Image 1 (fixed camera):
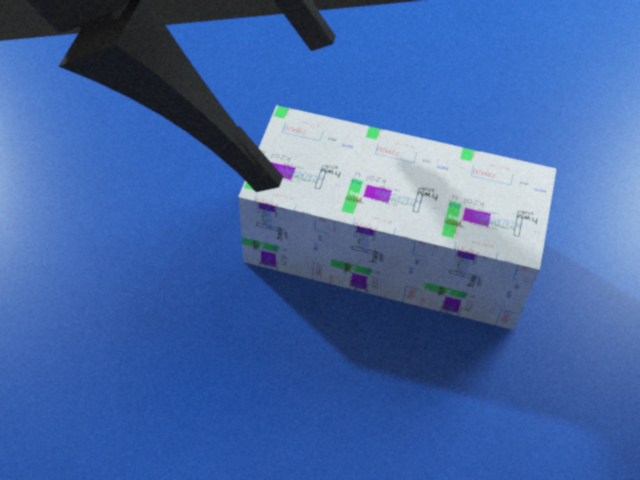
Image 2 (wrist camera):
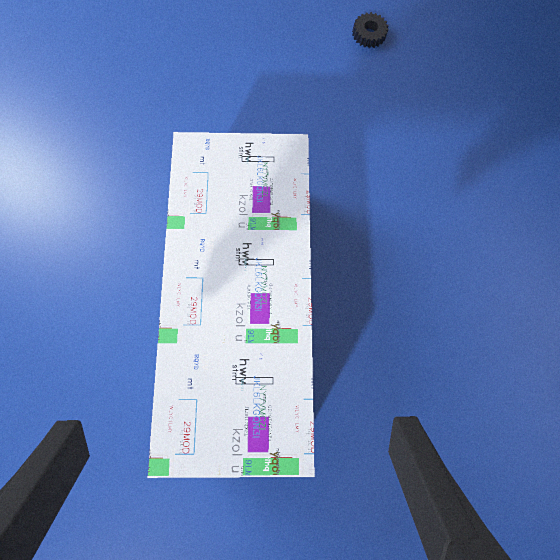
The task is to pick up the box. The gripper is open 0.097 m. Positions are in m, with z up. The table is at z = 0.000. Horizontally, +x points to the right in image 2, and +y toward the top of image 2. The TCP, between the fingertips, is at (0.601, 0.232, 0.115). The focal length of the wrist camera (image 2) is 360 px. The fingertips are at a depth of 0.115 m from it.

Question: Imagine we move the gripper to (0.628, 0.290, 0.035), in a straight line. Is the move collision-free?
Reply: No

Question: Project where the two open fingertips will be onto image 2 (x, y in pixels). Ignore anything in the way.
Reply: (216, 300) and (384, 300)

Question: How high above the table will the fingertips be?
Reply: 0.035 m

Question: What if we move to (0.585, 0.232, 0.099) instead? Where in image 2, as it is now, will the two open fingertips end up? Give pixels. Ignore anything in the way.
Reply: (63, 429) and (332, 426)

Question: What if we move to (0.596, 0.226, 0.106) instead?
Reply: (83, 452) and (367, 448)
